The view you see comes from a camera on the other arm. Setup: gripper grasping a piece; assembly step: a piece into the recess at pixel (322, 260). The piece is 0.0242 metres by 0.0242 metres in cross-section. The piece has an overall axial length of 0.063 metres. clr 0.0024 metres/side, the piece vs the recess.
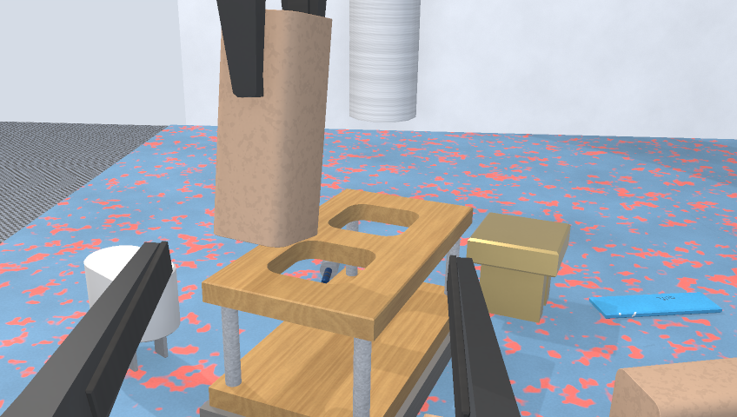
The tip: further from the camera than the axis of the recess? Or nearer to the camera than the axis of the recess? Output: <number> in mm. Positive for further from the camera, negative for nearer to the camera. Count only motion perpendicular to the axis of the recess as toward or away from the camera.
-9.8
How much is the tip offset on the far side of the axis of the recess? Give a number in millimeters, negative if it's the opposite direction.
-9.8
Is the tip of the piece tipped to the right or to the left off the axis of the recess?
left
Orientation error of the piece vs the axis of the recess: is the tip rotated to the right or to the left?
left
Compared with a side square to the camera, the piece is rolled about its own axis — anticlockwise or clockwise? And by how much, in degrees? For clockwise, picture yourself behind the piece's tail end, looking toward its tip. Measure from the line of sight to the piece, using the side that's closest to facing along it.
33° clockwise
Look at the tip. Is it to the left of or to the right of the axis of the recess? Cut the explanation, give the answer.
left
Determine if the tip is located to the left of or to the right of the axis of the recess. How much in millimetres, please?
16.8 mm left
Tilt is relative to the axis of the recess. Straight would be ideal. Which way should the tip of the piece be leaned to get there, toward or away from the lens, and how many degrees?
Away from the lens, 7°
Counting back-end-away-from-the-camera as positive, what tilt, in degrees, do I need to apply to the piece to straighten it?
-7 degrees
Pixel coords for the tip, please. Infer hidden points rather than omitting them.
(266, 233)
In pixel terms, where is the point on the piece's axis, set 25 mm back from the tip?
(271, 149)
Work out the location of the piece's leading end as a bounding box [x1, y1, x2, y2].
[207, 220, 322, 249]
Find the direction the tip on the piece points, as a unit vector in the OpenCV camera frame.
[-0.08, 0.98, 0.20]
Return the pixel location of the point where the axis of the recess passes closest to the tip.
(322, 221)
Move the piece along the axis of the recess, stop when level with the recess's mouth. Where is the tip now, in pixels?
(268, 275)
